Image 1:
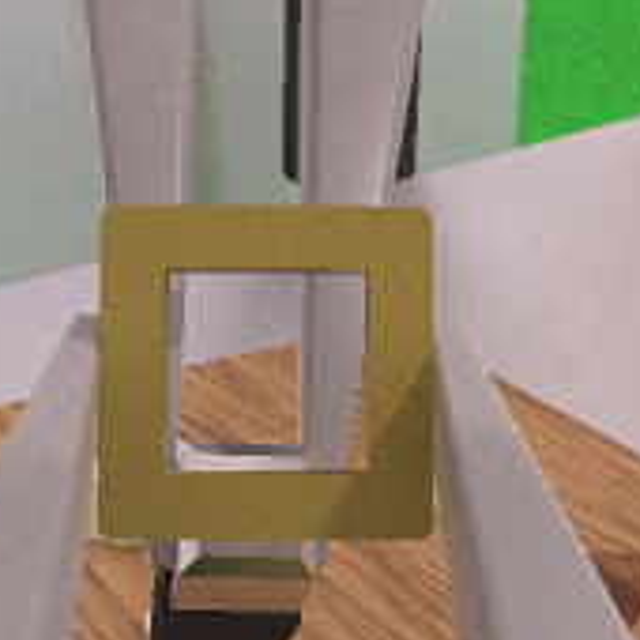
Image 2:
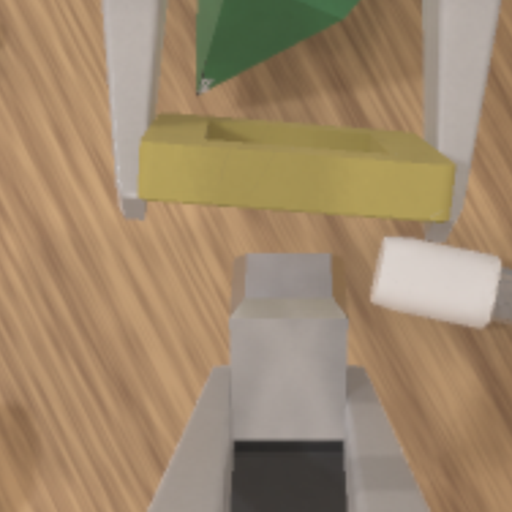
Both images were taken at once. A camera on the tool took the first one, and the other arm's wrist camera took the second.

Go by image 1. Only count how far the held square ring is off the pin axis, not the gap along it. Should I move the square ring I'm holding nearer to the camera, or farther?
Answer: I should move it nearer.
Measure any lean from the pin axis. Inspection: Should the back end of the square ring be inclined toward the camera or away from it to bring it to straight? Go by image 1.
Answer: The back end should be inclined 19° away from the camera.
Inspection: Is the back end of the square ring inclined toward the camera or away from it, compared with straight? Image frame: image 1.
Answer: The back end is inclined 19° toward the camera.
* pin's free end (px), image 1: (250, 505)
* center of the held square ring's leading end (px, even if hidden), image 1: (266, 371)
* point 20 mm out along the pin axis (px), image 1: (266, 459)
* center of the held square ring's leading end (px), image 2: (289, 188)
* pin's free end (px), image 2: (288, 274)
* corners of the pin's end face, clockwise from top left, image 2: (246, 253), (330, 253), (333, 298), (244, 298)
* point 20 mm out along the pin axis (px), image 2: (288, 141)
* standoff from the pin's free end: 18 mm
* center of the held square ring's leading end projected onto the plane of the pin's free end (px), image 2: (289, 315)
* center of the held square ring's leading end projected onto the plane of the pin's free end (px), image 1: (251, 421)
